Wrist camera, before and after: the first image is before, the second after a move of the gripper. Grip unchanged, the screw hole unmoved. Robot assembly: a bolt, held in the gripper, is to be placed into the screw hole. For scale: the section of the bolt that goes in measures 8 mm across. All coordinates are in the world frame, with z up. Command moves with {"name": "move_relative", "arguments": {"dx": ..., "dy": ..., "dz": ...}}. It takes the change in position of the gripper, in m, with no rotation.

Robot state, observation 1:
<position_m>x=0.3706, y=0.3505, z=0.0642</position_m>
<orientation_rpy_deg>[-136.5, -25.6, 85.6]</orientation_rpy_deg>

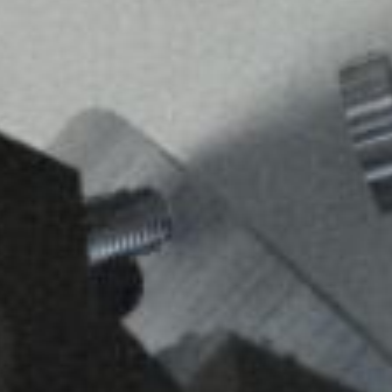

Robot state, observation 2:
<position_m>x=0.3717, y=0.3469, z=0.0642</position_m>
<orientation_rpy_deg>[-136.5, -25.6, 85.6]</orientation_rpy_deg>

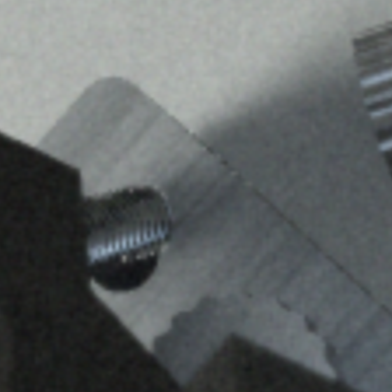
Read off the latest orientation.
[-136.5, -25.6, 85.6]

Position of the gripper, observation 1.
x=0.3706, y=0.3505, z=0.0642

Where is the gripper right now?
x=0.3717, y=0.3469, z=0.0642
